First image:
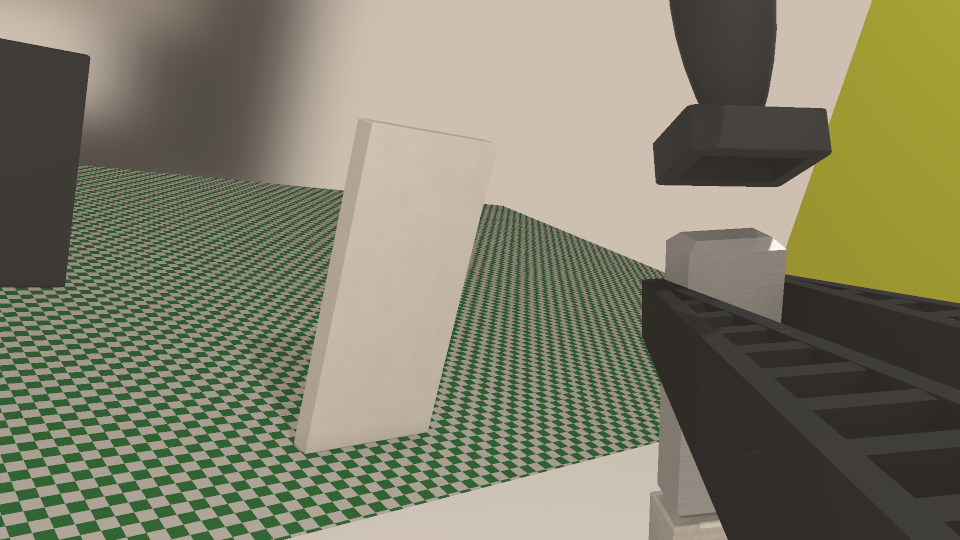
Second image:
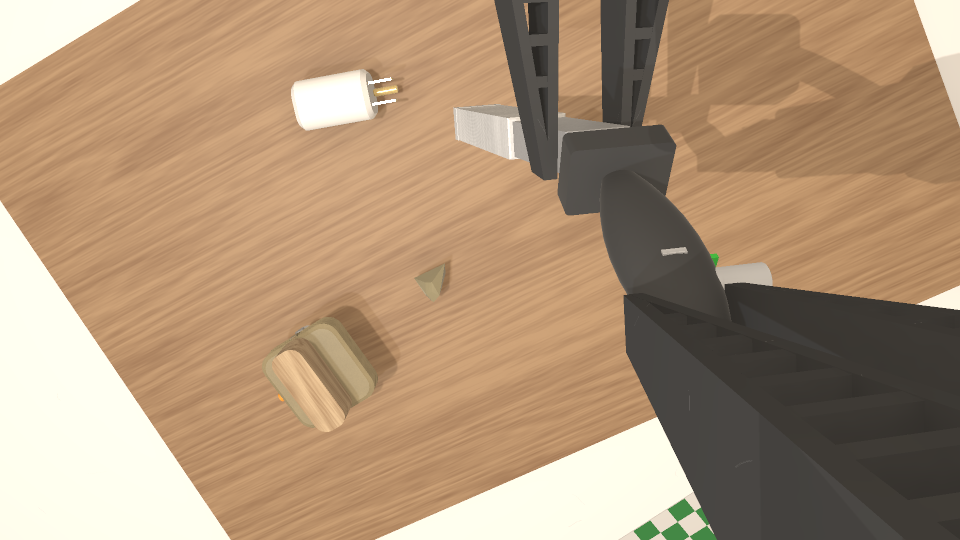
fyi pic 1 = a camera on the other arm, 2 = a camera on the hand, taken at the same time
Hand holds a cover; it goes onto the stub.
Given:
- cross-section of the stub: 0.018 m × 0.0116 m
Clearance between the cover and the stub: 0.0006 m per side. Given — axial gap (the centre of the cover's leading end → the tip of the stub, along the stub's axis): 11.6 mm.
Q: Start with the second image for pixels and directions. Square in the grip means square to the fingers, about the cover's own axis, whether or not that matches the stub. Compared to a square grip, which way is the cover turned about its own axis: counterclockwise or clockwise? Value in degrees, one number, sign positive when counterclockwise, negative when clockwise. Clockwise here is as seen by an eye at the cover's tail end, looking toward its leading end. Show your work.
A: Across its leading end, its midline runs from (559, 165) to (658, 156)
Square in the fingers, that would run from (559, 165) to (658, 156)
So it's rolled about 0°
Answer: 0
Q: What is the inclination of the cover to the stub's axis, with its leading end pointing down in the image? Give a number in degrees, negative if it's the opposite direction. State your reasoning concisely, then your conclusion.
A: Leading end at (609, 160)
30 mm back along its center line: (649, 238)
If it were straight, that would be at (664, 175)
The difference has a component of 66.0 px down in the image
At about 4.71 px/mm, that's 66.0 / 4.71 = 14.0 mm
Its tail end leans asin(14.0 / 30) = 28° that way, so its leading end points up in the image
Answer: -28
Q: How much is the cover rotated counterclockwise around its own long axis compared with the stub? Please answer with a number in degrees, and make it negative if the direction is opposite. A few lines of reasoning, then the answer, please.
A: Across its leading end, its midline runs from (559, 165) to (658, 156)
Matched to the stub, that would run from (559, 164) to (658, 157)
So it's rolled about 1° counterclockwise
Answer: 1
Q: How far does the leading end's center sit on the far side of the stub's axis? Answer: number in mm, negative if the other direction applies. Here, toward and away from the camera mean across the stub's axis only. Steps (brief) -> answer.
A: The second image: leading end at (609, 160), stub at (601, 151)
The first image: leading end at (739, 169), stub at (725, 234)
Let g be the gap along the axis, d the offset away from the second image's camera, and s the offset downward in the second image
s ≈ 1.7 mm
In the second image it looks 2.5 mm out along the axis: 0.38 g + 0.92 d - 0.01 s = 2.5
In the first image it looks 11.7 mm out along the axis: 0.97 g - 0.02 d + 0.23 s = 11.7
Solving: g = 11.6 mm, d = -2.1 mm
Answer: -2.1
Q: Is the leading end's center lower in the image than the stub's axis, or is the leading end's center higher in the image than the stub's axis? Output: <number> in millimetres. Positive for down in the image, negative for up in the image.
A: 1.7
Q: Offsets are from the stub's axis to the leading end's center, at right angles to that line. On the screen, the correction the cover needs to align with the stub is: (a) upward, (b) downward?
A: (a) upward
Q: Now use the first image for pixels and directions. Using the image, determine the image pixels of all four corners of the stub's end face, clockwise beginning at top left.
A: (680, 231), (752, 227), (771, 236), (696, 241)
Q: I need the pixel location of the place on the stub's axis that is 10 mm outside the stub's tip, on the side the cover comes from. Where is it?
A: (728, 180)
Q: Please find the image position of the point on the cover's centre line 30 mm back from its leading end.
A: (724, 19)
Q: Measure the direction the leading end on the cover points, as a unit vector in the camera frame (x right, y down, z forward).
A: [0.02, 0.98, -0.21]
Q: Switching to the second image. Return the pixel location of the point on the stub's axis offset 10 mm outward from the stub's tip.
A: (616, 155)
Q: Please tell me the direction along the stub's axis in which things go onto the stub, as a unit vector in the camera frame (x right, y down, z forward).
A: [-0.22, -0.24, 0.95]
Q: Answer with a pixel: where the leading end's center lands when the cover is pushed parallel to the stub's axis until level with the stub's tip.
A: (592, 156)
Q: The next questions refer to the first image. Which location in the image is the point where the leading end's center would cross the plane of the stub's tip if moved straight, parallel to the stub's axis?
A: (735, 232)
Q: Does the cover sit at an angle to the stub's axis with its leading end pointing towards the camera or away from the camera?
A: Towards
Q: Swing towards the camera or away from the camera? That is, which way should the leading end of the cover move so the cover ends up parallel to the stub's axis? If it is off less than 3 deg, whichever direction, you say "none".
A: Away
